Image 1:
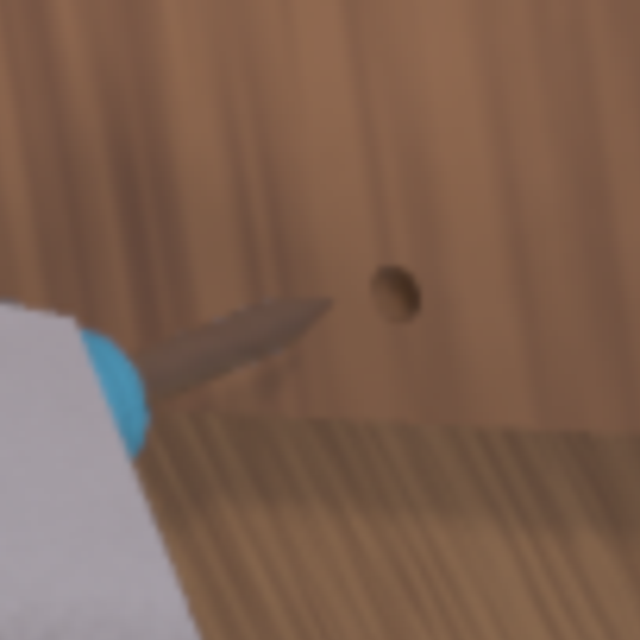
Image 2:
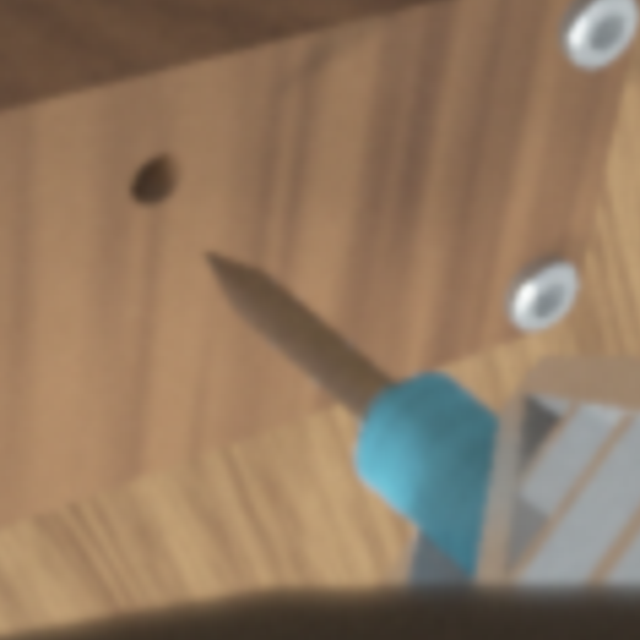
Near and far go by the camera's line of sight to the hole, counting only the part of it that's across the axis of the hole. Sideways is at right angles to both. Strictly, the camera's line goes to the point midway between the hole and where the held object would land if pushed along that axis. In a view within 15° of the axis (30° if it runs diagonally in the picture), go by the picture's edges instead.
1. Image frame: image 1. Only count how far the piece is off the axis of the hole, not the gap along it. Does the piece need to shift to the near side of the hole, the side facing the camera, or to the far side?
far
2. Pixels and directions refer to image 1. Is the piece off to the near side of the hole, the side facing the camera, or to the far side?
near
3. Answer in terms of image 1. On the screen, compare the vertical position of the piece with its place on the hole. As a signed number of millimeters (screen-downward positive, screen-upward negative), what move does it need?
+1 mm
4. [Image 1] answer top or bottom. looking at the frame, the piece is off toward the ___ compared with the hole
top
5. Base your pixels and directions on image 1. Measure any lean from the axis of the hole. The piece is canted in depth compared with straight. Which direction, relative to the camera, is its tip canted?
Toward the camera
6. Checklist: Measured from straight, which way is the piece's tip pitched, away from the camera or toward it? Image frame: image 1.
The tip is pitched 3° toward the camera.
